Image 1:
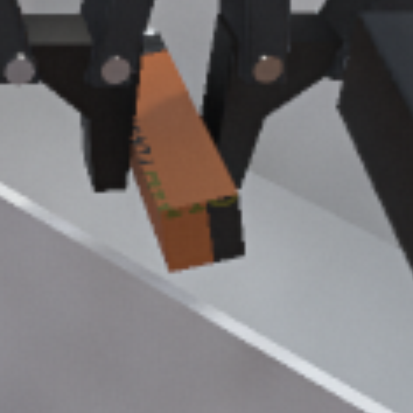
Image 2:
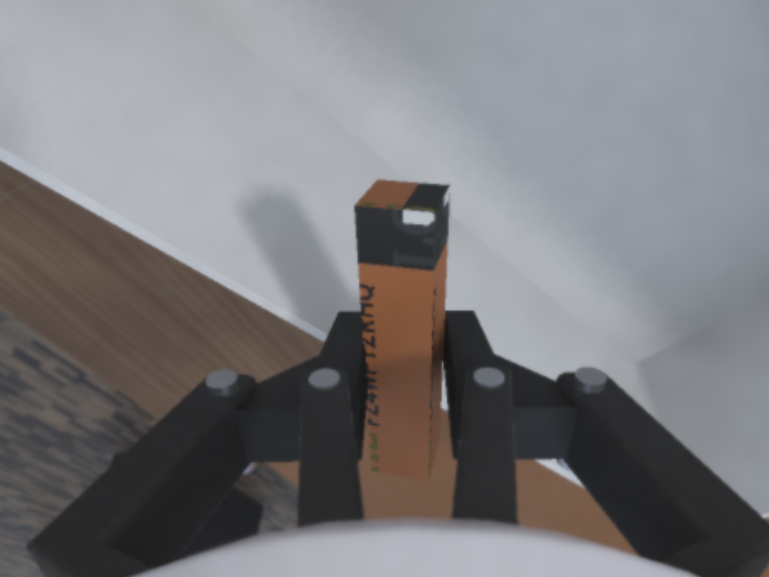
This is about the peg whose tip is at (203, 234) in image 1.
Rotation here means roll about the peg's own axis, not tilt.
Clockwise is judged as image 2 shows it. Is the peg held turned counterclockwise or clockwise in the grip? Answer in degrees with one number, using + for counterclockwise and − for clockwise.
-14
